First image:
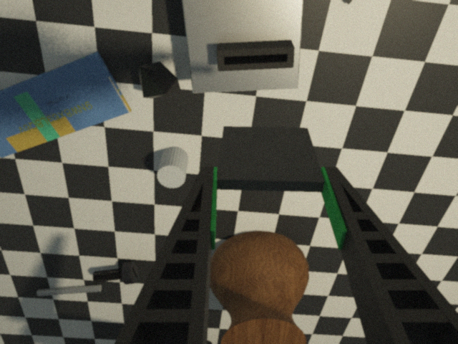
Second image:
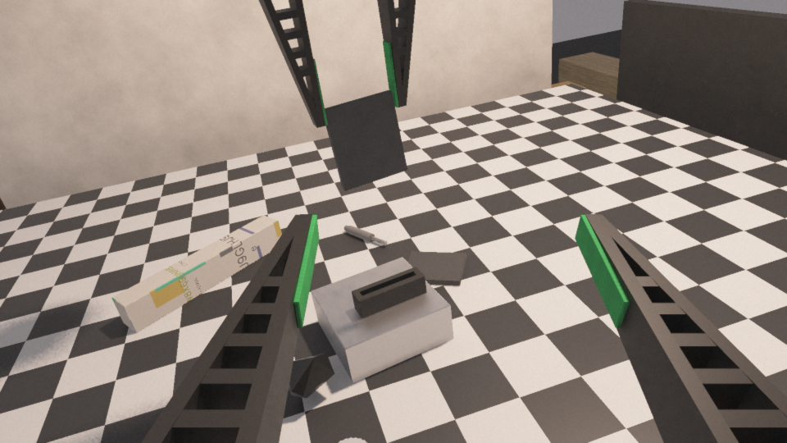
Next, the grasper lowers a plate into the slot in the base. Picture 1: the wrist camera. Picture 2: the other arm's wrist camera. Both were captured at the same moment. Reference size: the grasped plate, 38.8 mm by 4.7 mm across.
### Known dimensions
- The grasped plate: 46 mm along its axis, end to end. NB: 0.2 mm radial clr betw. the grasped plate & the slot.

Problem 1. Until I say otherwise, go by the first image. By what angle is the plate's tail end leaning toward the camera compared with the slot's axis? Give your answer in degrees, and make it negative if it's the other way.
5
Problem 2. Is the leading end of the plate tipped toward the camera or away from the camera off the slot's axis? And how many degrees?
Away, 5 degrees
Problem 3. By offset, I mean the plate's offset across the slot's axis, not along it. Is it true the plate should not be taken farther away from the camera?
Yes
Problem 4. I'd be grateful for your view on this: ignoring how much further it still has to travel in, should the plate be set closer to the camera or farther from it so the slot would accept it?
closer
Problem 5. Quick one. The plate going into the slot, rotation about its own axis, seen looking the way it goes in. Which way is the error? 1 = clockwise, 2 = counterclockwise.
1
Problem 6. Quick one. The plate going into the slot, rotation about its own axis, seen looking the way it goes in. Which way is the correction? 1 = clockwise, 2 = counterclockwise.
2
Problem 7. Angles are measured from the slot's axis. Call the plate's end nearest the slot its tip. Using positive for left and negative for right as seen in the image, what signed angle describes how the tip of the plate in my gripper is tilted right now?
-2°
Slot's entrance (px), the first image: (255, 59)
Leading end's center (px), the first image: (265, 131)
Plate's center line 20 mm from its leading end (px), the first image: (266, 151)
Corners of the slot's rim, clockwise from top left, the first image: (223, 56), (287, 53), (287, 61), (224, 64)
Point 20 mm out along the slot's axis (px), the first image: (257, 71)
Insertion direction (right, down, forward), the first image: [0.00, -0.59, 0.81]
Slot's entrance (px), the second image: (388, 283)
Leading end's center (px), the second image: (375, 179)
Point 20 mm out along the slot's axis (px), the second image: (384, 257)
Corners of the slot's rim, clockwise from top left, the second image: (359, 291), (413, 271), (416, 274), (362, 295)
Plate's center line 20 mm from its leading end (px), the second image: (367, 146)
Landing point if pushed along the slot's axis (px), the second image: (392, 288)
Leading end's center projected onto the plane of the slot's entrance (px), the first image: (255, 70)
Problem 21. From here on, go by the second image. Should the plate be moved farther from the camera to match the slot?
Yes
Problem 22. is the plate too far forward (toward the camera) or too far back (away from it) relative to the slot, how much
too far forward, 6.4 mm
